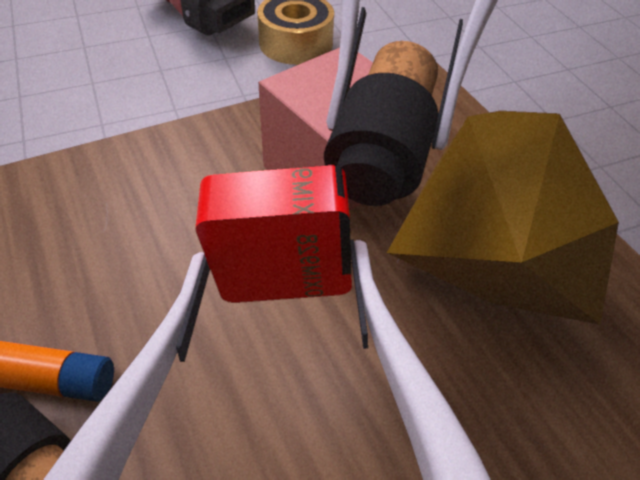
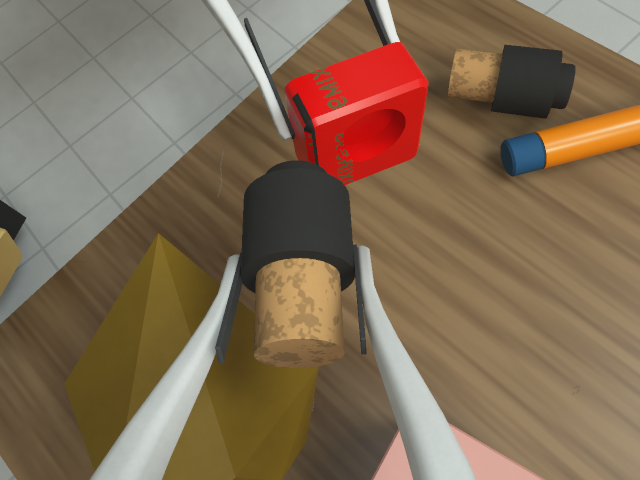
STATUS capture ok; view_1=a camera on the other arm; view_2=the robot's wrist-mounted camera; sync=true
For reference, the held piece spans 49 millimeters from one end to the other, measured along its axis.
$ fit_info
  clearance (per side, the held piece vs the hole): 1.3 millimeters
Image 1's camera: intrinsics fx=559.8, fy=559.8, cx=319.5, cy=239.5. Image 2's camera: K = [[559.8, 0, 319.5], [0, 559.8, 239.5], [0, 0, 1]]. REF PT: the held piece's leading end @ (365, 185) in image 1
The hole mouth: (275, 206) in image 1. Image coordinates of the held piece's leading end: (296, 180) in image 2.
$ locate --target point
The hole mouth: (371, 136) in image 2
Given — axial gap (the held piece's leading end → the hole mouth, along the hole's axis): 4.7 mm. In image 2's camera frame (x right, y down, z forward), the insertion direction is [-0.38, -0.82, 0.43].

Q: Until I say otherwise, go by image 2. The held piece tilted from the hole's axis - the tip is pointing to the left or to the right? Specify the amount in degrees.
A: right, 19°
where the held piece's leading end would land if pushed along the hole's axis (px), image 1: (367, 198)
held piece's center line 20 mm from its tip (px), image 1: (383, 133)
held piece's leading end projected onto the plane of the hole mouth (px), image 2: (290, 167)
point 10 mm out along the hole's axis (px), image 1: (275, 179)
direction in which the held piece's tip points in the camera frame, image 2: [-0.03, -0.87, 0.50]
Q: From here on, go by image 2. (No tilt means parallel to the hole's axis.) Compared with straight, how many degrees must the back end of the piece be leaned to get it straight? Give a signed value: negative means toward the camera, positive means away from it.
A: +8°
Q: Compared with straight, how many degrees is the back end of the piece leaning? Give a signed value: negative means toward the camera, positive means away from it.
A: -8°
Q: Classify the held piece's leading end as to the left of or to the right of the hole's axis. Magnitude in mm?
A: left, 24.0 mm
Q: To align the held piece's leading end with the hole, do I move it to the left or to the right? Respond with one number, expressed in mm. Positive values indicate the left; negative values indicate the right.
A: -24.0
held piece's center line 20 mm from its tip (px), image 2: (297, 244)
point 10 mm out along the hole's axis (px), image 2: (387, 163)
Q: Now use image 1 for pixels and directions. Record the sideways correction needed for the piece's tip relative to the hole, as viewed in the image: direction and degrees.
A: Right, 20°
